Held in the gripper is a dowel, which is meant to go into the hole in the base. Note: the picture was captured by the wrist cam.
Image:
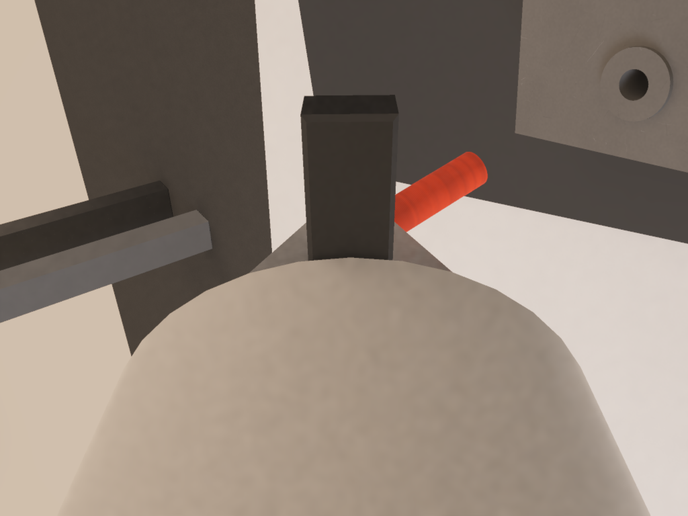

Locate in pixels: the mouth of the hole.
[633, 85]
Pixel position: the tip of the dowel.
[474, 168]
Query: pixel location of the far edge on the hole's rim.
[619, 90]
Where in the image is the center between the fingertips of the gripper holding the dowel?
[350, 231]
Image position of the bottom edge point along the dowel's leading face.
[482, 184]
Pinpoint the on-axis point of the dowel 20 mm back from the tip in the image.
[399, 214]
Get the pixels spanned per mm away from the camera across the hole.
3.9
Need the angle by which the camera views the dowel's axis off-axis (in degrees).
57°
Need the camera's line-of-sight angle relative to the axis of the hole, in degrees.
31°
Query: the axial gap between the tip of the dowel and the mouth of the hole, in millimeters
58.5 mm
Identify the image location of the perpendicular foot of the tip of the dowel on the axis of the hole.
[471, 138]
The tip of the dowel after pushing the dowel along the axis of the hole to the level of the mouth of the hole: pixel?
[633, 110]
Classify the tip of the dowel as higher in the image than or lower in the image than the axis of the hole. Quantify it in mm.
lower, 6.1 mm
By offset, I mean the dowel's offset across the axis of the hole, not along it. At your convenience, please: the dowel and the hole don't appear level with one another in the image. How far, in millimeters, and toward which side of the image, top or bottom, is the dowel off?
Toward the bottom, 6.1 mm
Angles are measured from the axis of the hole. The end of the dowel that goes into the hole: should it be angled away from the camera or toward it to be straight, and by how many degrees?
Away from the camera, 10°
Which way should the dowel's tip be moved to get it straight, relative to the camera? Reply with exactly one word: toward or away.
away
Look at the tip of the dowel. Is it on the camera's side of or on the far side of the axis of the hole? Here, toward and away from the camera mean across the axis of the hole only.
far side
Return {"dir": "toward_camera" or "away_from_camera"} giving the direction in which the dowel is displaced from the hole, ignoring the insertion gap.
{"dir": "away_from_camera"}
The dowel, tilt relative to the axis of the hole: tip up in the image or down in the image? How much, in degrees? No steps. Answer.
up, 10°
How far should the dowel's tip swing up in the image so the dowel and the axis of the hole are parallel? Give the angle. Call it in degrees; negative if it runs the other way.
-10
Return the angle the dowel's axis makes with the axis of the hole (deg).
15°
